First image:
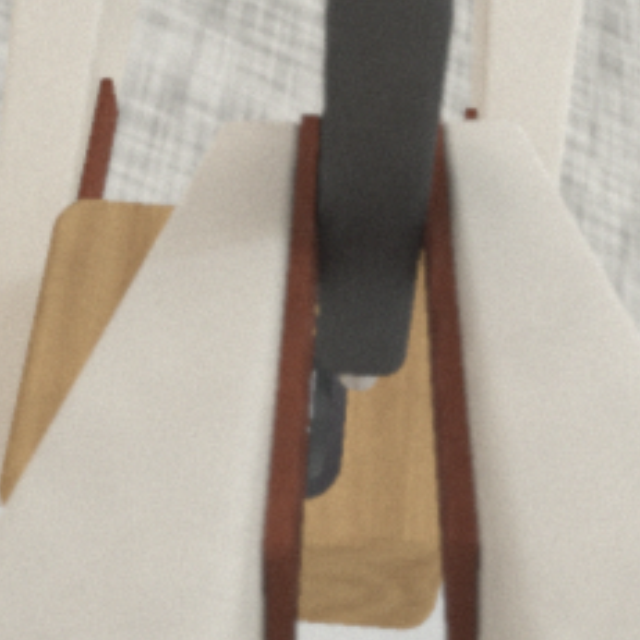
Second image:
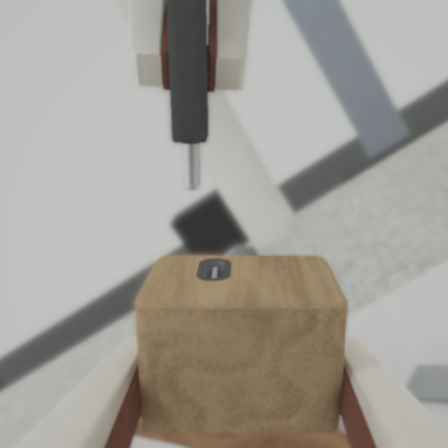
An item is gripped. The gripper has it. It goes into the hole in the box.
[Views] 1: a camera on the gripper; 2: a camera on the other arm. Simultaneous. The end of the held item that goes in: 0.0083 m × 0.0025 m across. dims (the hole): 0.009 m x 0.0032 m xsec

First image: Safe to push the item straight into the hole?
Not yet. Twist the item 3 degrees clockwise, as seen from its rear end. Move the item 3 mm to the left and 1 mm toward the viewer. Then guide it straight in.

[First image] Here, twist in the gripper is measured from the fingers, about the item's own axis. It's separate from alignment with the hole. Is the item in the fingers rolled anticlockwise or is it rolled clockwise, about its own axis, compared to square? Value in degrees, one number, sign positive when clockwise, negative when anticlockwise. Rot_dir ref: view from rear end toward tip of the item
2
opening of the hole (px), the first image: (305,414)
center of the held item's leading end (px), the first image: (360,325)
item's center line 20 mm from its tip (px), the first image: (372,174)
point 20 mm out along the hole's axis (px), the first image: (307,294)
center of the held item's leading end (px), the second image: (192,185)
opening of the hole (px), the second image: (214,269)
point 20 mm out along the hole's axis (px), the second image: (212,146)
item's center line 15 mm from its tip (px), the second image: (189,84)
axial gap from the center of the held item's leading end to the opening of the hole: 14 mm
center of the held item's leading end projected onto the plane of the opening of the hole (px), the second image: (194,270)
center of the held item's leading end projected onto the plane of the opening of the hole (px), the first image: (353,407)
